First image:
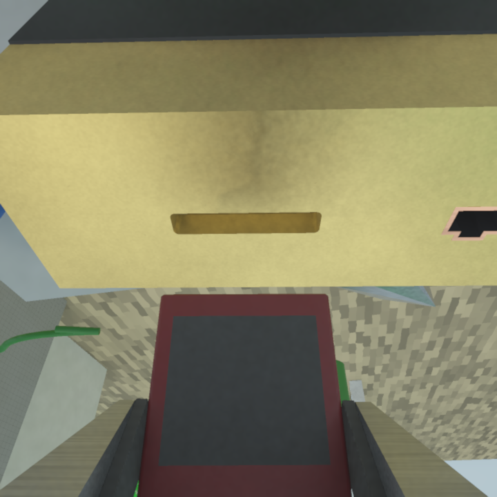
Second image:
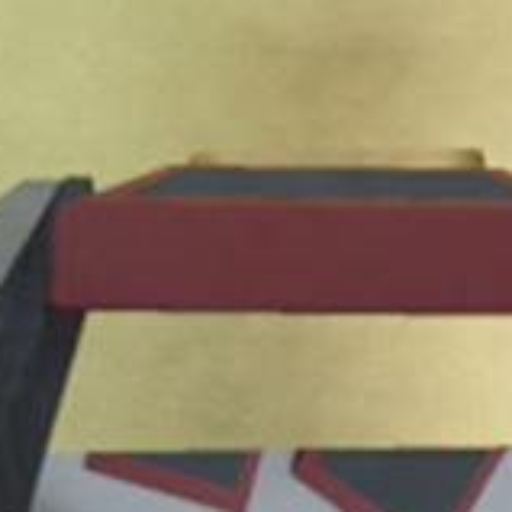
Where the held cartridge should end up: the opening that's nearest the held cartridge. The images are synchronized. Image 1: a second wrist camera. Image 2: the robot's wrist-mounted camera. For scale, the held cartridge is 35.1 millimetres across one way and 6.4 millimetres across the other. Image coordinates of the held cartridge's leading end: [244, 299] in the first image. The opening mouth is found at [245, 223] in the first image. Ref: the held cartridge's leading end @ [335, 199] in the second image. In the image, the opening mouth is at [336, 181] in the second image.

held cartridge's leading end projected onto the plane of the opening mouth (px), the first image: [245, 232]
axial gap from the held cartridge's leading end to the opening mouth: 19 mm

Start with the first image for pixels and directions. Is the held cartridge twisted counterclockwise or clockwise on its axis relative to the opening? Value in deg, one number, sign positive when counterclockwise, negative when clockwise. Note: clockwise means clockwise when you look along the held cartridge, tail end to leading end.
-1
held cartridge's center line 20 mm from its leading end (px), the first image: [244, 397]

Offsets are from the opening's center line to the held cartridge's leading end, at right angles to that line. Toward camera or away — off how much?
3 mm away from the camera.

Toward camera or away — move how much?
3 mm toward the camera.
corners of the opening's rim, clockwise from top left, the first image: [169, 213], [322, 211], [318, 233], [174, 234]

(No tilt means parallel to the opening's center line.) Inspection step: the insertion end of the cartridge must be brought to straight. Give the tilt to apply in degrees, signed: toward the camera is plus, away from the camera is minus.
-10°

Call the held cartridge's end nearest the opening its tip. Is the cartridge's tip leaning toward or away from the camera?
It's leaning toward the camera.
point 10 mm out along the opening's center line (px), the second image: [336, 205]

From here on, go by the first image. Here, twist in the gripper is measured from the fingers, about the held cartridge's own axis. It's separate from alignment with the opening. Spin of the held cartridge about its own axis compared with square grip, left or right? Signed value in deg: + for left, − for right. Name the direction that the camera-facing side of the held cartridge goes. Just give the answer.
0
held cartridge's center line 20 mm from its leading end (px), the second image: [331, 226]
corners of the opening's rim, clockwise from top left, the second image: [187, 152], [485, 147], [487, 210], [186, 215]
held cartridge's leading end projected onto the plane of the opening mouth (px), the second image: [336, 153]

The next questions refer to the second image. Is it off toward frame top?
Yes

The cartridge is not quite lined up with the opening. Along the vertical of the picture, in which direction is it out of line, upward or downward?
Upward
